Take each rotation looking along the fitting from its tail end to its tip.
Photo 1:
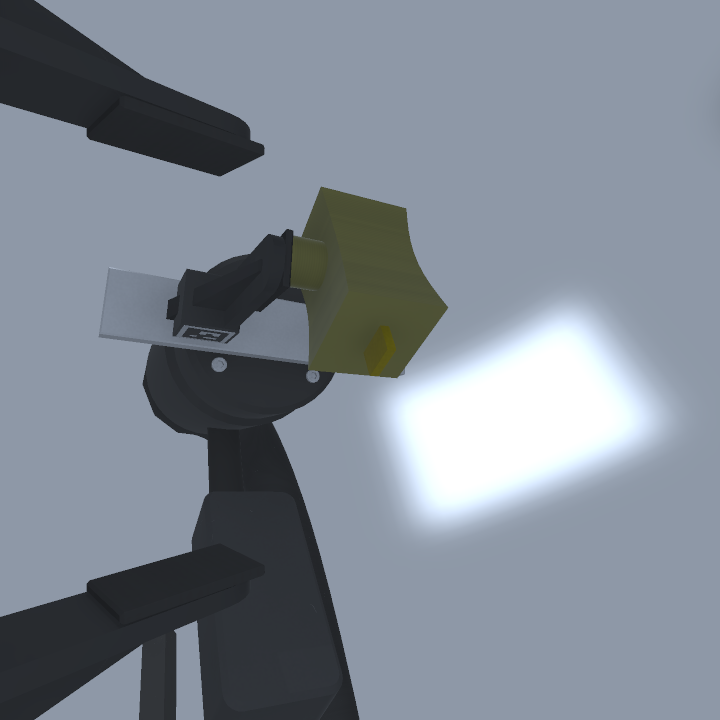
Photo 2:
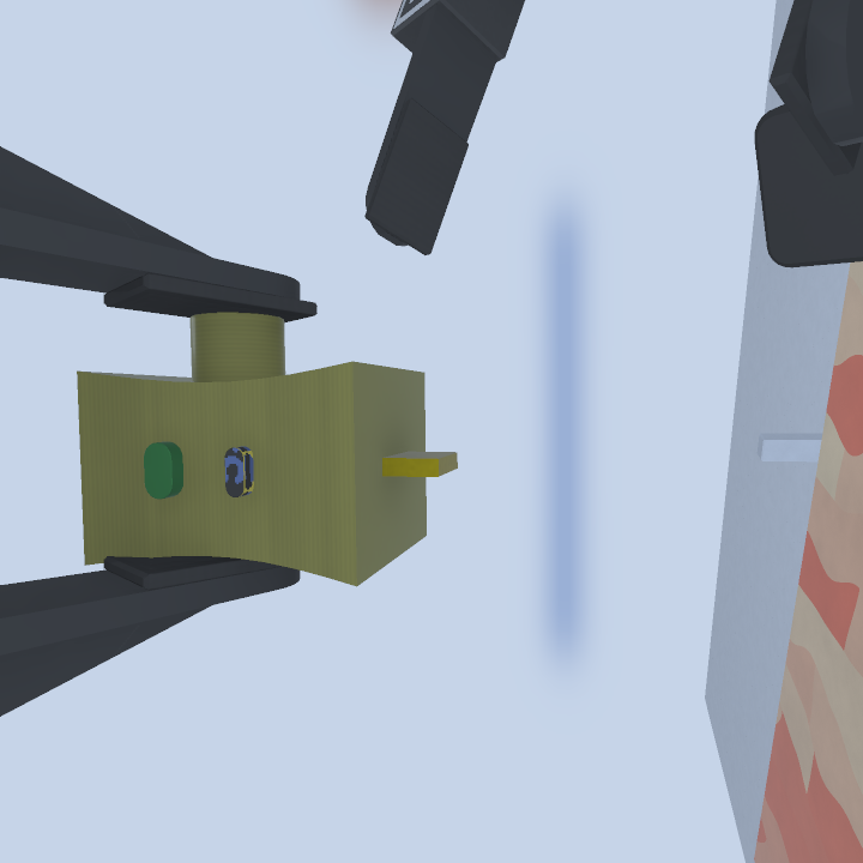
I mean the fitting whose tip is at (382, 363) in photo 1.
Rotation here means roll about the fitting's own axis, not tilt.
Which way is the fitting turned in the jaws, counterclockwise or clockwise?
Clockwise
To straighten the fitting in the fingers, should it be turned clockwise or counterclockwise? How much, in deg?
2.7 degrees counterclockwise
